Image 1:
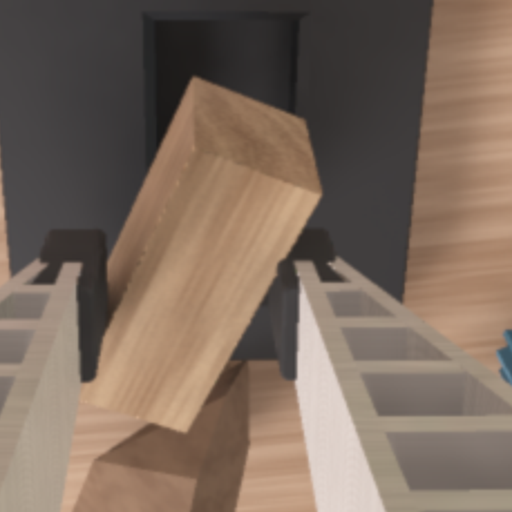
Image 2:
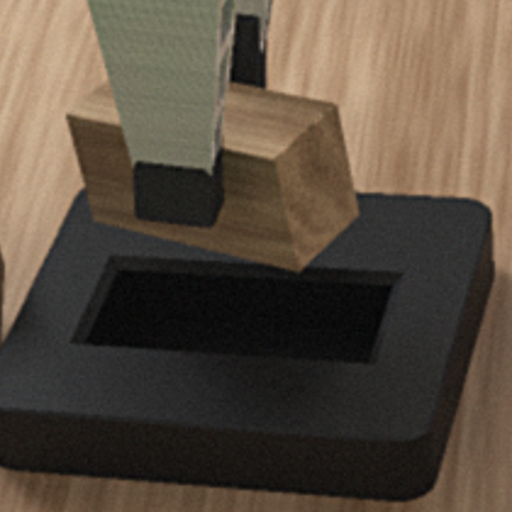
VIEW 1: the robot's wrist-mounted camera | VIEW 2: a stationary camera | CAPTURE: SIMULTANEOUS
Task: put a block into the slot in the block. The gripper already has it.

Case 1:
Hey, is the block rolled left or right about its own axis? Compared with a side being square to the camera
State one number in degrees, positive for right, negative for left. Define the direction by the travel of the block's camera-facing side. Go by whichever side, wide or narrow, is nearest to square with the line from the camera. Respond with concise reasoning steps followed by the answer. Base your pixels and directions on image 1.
Across its leading end, its midline runs from (136, 199) to (241, 236)
Square to the camera, that would run from (132, 218) to (246, 218)
So it's rolled about 23° right
Answer: 23
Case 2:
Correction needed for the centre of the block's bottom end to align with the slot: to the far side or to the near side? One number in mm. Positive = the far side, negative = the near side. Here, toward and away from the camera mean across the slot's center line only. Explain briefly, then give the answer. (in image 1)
Image 1: leading end at (189, 218), slot at (225, 168)
Image 2: leading end at (224, 218), slot at (237, 307)
Let g be the gap along the axis, d the offset away from image 1's camera, and s the offset to the right in image 1
s ≈ -6.9 mm
In image 1 it looks 8.1 mm out along the axis: 0.38 g + 0.92 d + 0.05 s = 8.1
In image 2 it looks 17.4 mm out along the axis: 0.81 g + 0.14 d - 0.56 s = 17.4
Solving: g = 16.3 mm, d = 2.5 mm
Answer: -2.5
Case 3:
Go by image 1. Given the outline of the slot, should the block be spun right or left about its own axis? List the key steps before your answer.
Across its leading end, its midline runs from (136, 199) to (241, 236)
Matched to the slot, that would run from (132, 218) to (246, 218)
So it's rolled about 23° right
Answer: Left
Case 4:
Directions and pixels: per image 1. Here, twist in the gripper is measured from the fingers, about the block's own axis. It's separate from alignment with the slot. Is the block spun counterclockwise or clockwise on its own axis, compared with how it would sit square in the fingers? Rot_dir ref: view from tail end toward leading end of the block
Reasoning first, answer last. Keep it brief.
Across its leading end, its midline runs from (136, 199) to (241, 236)
Square in the fingers, that would run from (132, 218) to (246, 218)
So it's rolled about 23° clockwise
Answer: Clockwise
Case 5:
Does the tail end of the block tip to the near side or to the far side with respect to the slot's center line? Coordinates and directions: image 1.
Far side
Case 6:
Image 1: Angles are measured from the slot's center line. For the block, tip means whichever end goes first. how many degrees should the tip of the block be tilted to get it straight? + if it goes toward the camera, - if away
-6°
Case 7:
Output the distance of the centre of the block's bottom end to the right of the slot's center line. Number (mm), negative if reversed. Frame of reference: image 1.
-6.9
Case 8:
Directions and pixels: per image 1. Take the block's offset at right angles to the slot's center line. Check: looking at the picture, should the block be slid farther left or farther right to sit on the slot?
Farther right
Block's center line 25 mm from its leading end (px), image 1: (189, 303)
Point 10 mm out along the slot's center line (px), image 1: (227, 189)
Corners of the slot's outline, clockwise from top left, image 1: (153, 22), (300, 22), (288, 297), (158, 298)
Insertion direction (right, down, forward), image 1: [-0.03, -0.41, 0.91]
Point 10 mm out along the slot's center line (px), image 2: (233, 265)
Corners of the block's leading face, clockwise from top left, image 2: (94, 222), (155, 168), (359, 215), (299, 272)
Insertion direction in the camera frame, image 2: [0.12, 0.77, 0.63]
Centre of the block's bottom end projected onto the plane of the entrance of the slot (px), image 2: (232, 286)
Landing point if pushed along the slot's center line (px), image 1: (189, 182)
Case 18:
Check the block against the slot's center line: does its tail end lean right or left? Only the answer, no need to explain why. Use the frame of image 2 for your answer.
Left
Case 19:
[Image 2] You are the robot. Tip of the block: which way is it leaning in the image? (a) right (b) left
a
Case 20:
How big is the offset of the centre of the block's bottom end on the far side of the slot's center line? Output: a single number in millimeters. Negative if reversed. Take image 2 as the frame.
7.3
